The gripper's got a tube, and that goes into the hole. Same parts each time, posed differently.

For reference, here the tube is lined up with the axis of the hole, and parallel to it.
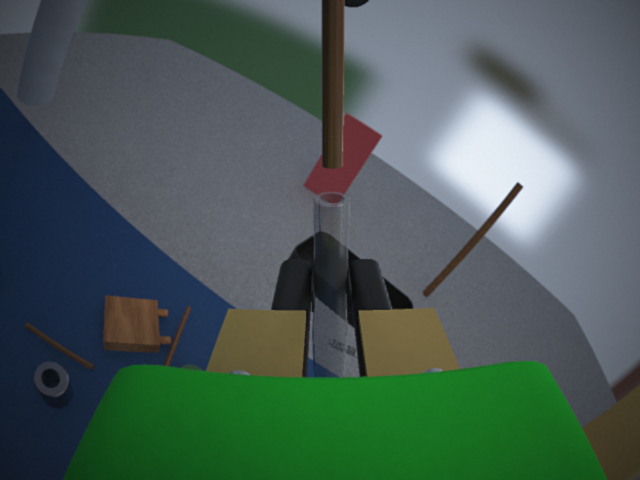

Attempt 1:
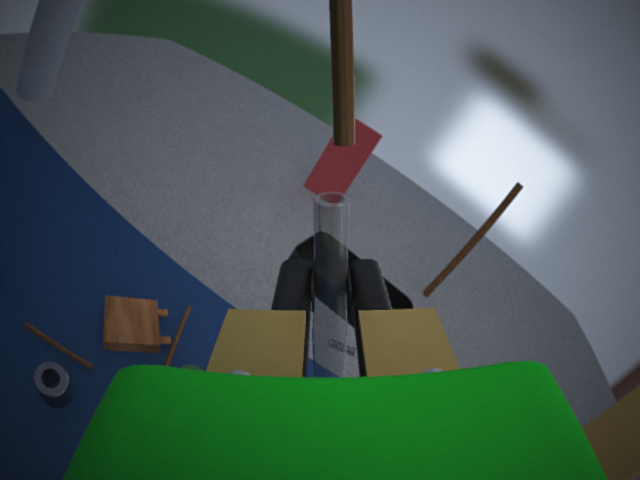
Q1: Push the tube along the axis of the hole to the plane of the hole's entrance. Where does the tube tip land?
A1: (342, 201)
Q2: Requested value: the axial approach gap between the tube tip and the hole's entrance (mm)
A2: 16.7

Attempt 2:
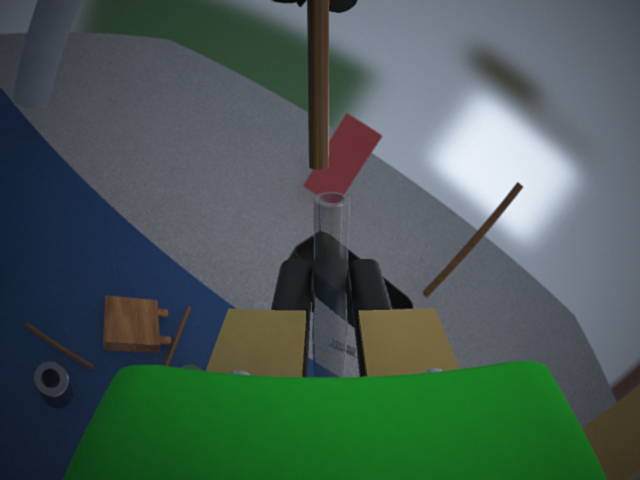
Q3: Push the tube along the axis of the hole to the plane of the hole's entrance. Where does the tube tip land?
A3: (318, 194)
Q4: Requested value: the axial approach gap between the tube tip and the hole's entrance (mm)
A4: 8.7

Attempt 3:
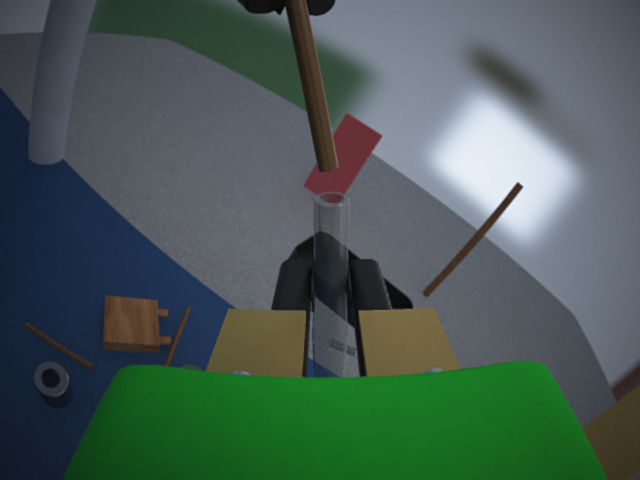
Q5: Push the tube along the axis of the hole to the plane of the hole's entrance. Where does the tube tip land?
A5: (328, 196)
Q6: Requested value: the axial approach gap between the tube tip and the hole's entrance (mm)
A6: 8.6

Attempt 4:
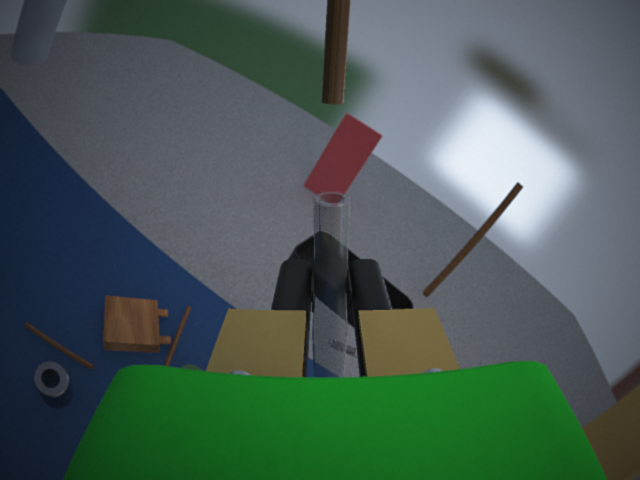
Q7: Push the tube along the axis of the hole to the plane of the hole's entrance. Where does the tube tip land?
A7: (331, 198)
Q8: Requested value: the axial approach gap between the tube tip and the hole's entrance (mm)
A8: 27.7

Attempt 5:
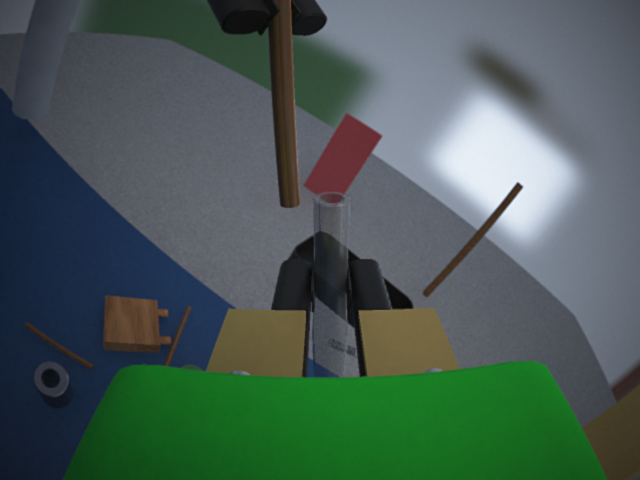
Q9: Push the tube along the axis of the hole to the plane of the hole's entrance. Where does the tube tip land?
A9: (290, 204)
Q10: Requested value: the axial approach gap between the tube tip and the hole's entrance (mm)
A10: 0.2

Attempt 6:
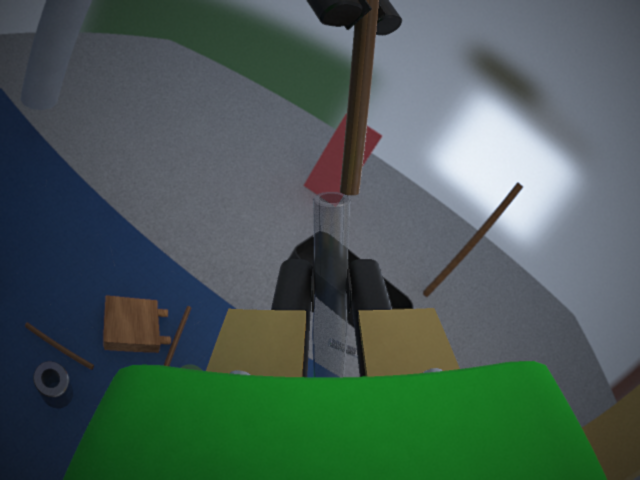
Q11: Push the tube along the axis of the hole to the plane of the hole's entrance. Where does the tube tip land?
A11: (349, 197)
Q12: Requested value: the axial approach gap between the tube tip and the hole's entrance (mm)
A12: 1.8

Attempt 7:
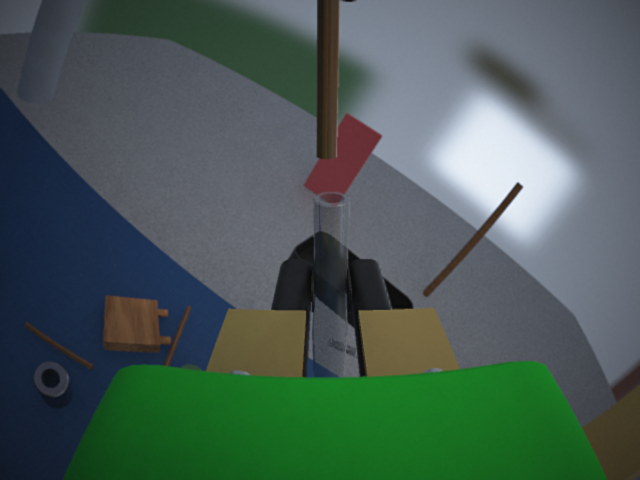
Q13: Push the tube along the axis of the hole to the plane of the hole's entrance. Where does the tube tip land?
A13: (326, 196)
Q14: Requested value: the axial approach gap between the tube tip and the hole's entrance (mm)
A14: 12.2
